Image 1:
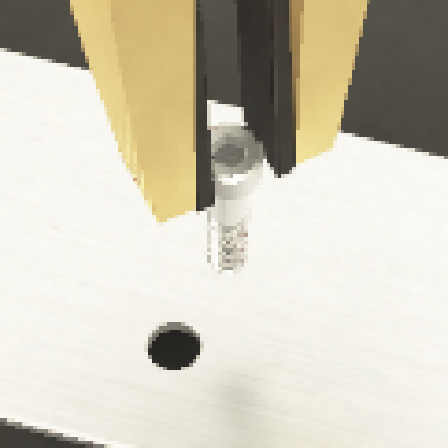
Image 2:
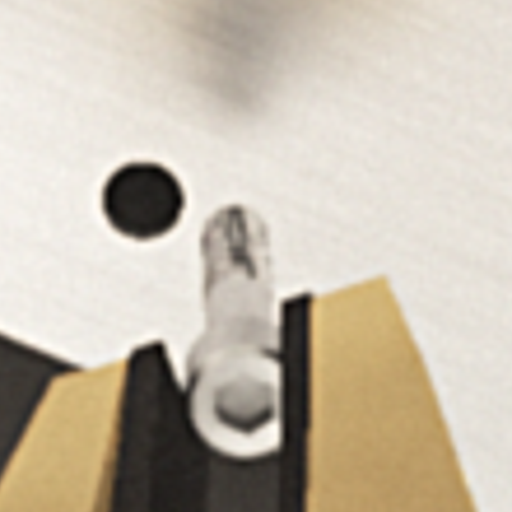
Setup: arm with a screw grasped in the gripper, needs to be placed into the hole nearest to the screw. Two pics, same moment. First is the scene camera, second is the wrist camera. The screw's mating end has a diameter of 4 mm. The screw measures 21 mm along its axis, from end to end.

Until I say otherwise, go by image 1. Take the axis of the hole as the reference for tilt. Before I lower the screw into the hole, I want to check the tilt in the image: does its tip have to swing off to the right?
Yes
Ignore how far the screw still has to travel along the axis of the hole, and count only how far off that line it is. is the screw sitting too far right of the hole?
yes
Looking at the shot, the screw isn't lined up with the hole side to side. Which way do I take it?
Left
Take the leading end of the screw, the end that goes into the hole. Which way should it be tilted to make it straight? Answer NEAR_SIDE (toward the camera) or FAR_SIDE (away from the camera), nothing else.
NEAR_SIDE
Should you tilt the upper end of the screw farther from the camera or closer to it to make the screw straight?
farther
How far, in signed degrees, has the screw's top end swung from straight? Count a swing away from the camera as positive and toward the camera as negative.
-3°
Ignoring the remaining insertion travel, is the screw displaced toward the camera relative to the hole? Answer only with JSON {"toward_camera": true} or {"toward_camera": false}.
{"toward_camera": false}
